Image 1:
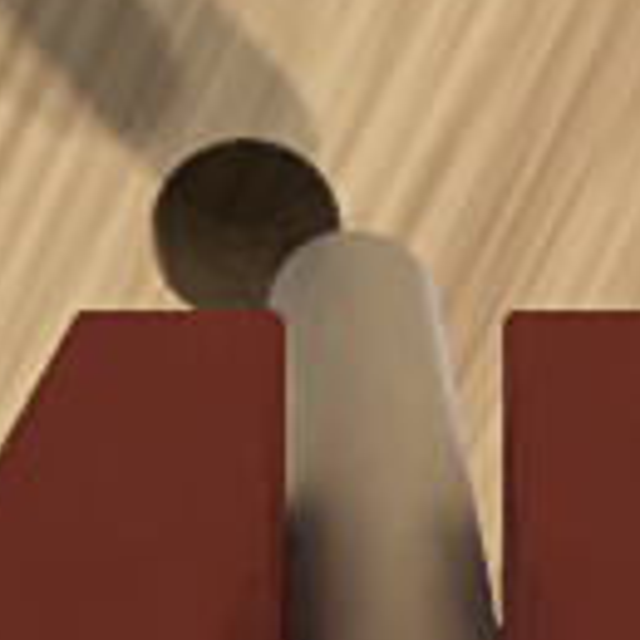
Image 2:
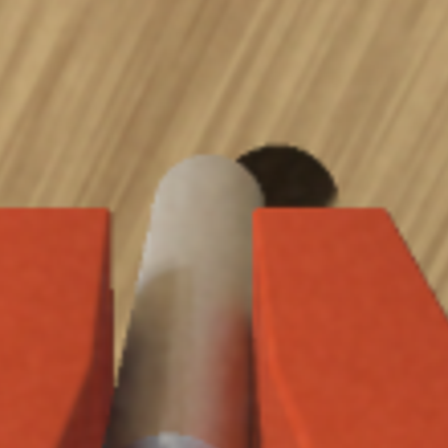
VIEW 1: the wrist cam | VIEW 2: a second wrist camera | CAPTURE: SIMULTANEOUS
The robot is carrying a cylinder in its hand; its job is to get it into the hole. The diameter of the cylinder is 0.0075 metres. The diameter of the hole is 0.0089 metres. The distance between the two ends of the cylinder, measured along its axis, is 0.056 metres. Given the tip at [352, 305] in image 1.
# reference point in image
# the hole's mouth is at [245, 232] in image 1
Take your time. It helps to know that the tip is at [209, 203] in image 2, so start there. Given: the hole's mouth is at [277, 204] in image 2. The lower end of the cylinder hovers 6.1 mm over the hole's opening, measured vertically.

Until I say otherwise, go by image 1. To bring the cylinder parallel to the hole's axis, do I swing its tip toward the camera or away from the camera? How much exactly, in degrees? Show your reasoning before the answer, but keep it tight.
If it were straight, the cylinder would be seen about 17° from end-on
It's seen about 17° from end-on
Its tail end leans 17 - 17 = 0°
Answer: 0°

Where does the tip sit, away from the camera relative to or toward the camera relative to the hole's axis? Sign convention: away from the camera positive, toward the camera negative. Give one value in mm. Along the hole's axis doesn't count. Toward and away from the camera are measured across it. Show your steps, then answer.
Image 1: tip at [352, 305], hole at [245, 232]
Image 2: tip at [209, 203], hole at [277, 204]
Let g be the gap along the axis, d the offset away from image 1's camera, and s the offset to the right in image 1
s ≈ 4.5 mm
In image 1 it looks 3.3 mm out along the axis: 0.26 g + 0.96 d - 0.05 s = 3.3
In image 2 it looks 0.1 mm out along the axis: 0.28 g - 0.96 d + 0.07 s = 0.1
Solving: g = 6.1 mm, d = 2.0 mm
Answer: 2.0

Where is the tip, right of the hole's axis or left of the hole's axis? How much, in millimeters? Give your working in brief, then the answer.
Tip at [352, 305], hole at [245, 232]
Gap along the axis ≈ 6.1 mm
Pushed straight in, it lands at [347, 267]
Its miss has a component of 99.2 px right
Scale that way ≈ 21.84 px/mm
Offset = 99.2 / 21.84 = 4.5 mm
Answer: Right, 4.5 mm
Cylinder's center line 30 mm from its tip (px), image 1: [379, 546]
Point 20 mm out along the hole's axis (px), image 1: [248, 362]
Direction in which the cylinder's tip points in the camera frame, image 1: [-0.04, -0.28, 0.96]
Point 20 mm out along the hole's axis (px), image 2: [275, 291]
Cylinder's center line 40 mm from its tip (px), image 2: [183, 402]
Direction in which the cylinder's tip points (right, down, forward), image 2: [0.04, -0.25, 0.97]
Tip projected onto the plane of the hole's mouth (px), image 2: [212, 180]
